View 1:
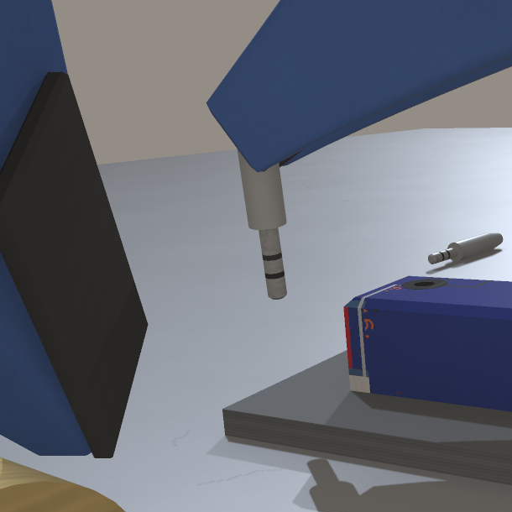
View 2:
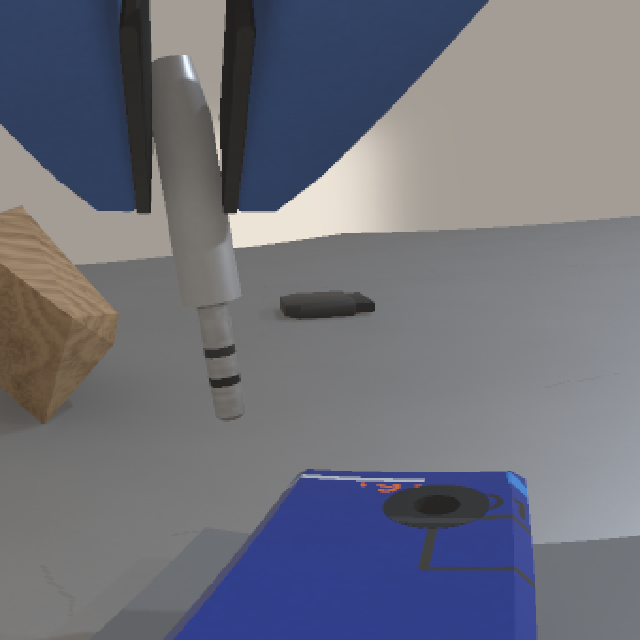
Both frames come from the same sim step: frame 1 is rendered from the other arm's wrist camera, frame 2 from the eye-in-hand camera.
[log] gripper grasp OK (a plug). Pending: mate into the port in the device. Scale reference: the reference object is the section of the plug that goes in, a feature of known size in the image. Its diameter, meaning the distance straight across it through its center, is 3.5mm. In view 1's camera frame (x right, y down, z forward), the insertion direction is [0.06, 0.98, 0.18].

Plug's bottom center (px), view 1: (278, 297)
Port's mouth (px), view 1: (424, 284)
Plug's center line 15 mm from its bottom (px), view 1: (267, 219)
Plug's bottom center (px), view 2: (231, 416)
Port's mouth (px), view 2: (436, 505)
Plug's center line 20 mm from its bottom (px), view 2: (202, 248)
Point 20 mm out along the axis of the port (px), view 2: (440, 277)
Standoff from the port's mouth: 2 mm
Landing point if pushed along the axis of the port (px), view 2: (231, 432)
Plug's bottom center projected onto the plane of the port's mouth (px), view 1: (278, 307)
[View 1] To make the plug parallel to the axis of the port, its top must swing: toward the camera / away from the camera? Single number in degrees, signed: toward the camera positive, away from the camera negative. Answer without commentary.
-8
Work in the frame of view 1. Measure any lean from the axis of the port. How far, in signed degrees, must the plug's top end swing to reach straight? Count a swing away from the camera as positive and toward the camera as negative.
+8°
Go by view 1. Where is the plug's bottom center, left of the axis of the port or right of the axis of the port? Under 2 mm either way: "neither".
Left
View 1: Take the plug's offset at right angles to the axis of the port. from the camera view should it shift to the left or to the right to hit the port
to the right
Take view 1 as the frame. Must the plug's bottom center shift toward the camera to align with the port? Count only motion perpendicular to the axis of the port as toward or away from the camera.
No
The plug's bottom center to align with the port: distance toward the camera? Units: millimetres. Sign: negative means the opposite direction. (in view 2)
22
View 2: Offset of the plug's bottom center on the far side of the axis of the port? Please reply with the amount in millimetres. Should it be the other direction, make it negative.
22
